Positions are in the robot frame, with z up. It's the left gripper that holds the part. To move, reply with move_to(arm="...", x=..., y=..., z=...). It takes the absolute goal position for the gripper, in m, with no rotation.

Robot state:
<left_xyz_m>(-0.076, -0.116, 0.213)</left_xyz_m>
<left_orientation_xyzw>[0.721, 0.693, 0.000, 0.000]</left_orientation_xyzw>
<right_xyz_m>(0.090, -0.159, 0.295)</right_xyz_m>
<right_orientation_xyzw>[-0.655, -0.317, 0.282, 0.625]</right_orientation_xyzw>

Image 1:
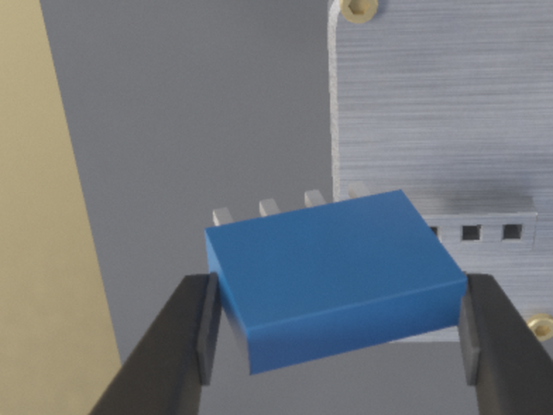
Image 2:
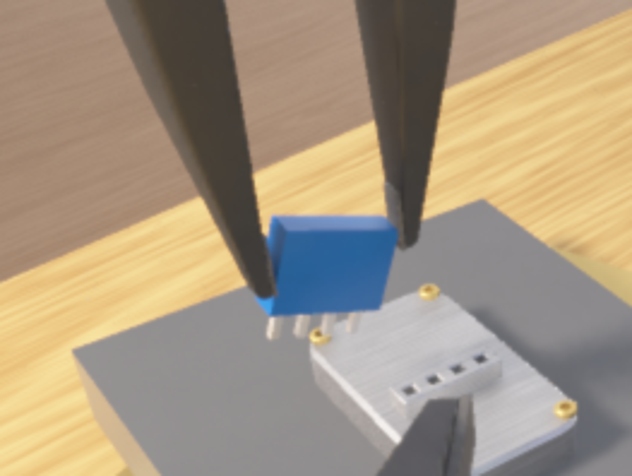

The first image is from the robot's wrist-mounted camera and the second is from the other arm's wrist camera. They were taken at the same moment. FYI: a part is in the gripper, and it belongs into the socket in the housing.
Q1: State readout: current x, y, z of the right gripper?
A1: (0.090, -0.159, 0.295)
